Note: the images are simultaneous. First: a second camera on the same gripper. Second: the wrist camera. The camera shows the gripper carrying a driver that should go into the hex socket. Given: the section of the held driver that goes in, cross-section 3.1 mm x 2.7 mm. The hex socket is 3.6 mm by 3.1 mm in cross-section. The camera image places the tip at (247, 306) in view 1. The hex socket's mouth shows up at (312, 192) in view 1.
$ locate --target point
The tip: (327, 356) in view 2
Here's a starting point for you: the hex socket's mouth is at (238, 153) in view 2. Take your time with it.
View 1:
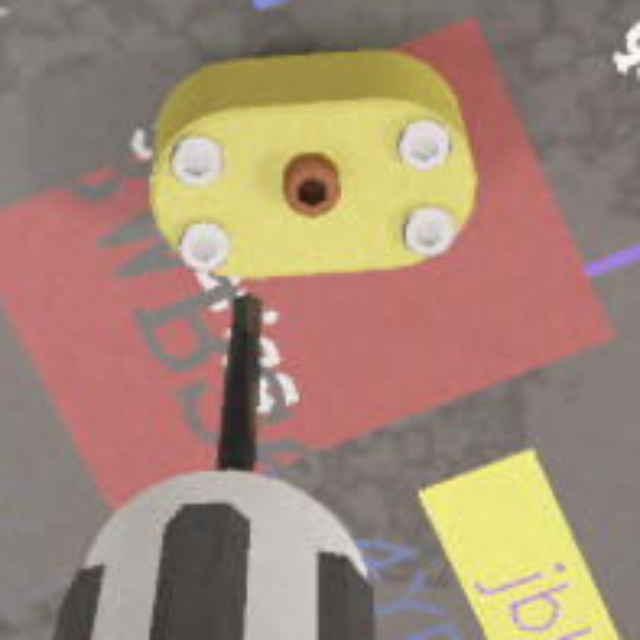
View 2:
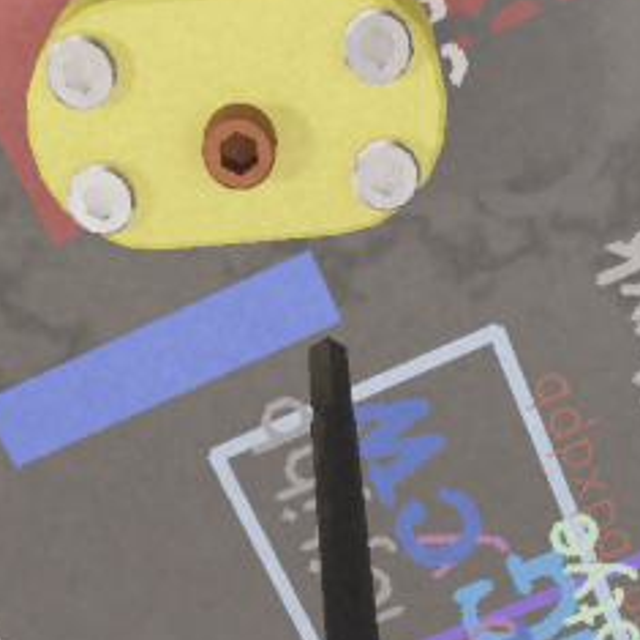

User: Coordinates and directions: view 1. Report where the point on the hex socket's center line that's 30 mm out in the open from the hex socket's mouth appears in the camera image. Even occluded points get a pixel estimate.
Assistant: (322, 323)
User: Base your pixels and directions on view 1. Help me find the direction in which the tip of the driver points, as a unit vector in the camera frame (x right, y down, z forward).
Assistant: [0.07, -0.24, 0.97]
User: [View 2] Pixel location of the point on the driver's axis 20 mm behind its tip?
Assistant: (340, 504)
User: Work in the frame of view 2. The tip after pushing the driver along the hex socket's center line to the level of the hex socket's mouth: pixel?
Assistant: (325, 206)
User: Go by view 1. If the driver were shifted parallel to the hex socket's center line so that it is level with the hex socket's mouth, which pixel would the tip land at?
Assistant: (245, 155)
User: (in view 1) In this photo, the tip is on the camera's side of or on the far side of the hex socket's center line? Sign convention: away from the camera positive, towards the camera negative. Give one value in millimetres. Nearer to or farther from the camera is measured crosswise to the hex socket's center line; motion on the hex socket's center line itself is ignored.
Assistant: -4.7
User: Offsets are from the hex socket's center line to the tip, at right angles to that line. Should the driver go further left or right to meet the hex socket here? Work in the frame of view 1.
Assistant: right
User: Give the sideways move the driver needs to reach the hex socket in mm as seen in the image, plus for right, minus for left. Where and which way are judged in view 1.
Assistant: +6.9 mm
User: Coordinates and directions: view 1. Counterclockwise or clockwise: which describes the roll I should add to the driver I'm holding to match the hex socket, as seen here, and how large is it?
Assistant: Counterclockwise, 7°.
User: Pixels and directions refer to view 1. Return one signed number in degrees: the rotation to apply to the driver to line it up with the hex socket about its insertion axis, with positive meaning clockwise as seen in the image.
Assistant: -7
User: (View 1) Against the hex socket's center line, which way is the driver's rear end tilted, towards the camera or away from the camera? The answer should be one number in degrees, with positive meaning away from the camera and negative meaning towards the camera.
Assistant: -6
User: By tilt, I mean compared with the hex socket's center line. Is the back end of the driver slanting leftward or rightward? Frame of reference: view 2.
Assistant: It slants rightward.
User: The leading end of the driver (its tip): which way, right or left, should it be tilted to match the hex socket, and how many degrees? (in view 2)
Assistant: Right, 2°
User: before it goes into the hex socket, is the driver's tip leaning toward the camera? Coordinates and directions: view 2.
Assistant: yes
